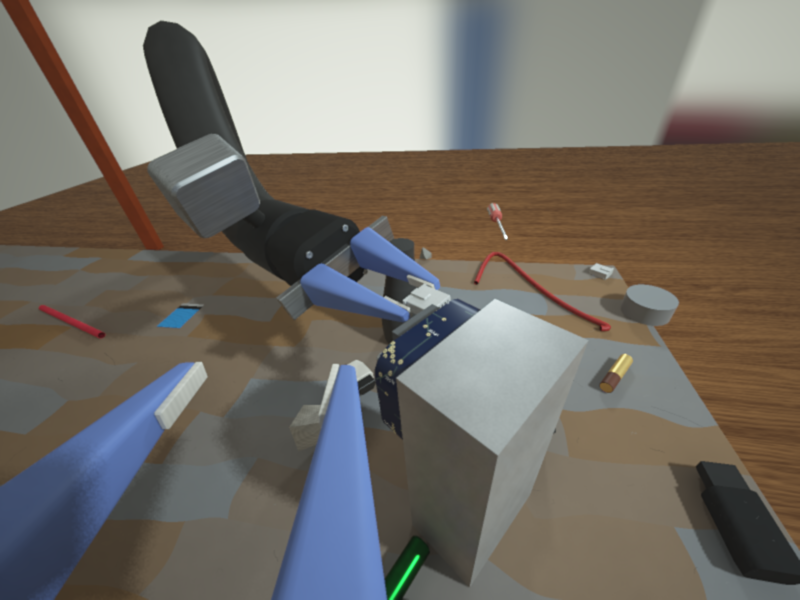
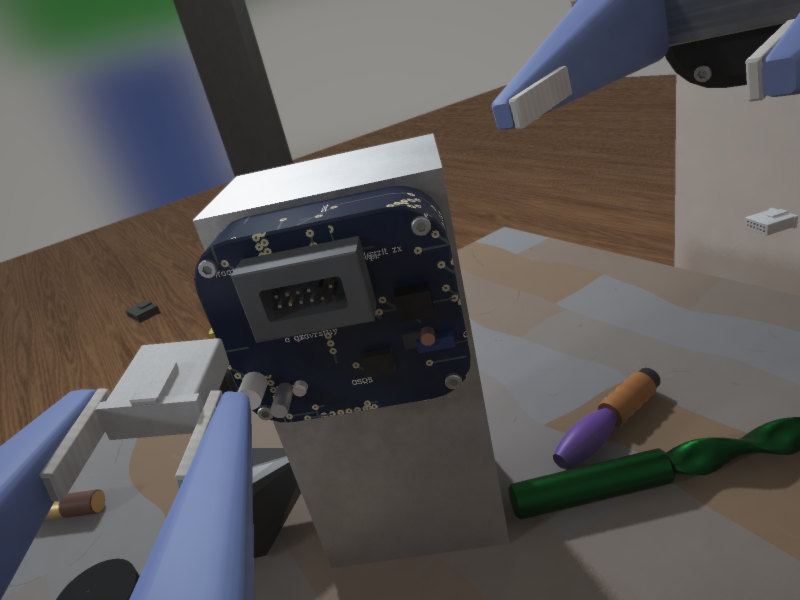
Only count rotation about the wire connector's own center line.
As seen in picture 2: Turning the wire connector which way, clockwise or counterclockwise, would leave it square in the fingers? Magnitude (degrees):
clockwise, 7 degrees
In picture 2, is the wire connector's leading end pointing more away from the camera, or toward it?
away
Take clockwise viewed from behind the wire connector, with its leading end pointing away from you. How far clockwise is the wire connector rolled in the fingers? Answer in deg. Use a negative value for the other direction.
-7
